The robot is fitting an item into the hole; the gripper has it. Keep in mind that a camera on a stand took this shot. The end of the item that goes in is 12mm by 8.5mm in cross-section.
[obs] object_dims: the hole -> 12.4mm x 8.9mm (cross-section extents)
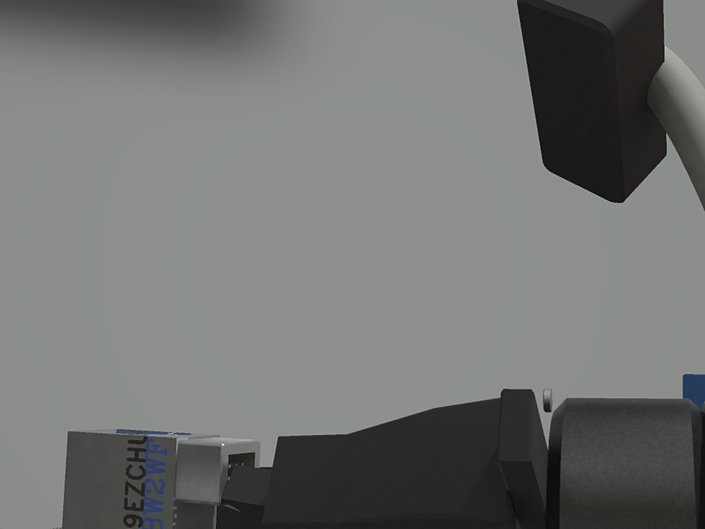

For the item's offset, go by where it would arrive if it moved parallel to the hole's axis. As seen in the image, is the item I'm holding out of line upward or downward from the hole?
downward

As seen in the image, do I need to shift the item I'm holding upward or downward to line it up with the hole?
upward

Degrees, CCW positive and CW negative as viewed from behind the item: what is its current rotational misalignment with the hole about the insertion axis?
-27°

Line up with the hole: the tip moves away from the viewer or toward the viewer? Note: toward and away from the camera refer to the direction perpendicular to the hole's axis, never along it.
away

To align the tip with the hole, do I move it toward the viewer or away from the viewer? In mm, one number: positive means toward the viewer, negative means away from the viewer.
-1

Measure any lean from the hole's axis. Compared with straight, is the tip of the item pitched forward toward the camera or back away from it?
The tip is pitched back away from the camera.

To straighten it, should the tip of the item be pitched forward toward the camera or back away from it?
The tip should be pitched forward toward the camera.

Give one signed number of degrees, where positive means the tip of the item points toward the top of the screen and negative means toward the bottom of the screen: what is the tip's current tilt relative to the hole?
3

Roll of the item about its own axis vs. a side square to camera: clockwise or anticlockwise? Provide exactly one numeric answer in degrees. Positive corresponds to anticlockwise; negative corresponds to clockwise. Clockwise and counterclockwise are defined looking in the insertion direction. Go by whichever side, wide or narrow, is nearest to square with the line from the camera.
-17
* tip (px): [242, 491]
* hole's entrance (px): [241, 472]
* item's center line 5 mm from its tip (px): [258, 494]
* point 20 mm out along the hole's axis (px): [315, 477]
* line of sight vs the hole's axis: 59°
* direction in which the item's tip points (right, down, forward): [-0.80, 0.01, 0.60]
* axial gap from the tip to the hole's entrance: 2 mm
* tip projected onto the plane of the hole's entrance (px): [236, 491]
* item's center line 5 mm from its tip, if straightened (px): [260, 493]
